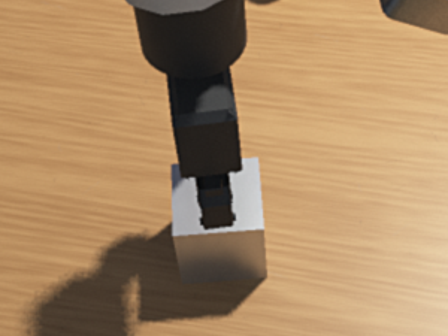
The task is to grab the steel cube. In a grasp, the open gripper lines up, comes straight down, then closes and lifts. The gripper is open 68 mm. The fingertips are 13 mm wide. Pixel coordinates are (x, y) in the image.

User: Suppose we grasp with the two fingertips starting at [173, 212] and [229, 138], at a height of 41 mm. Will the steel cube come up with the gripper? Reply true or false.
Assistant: false
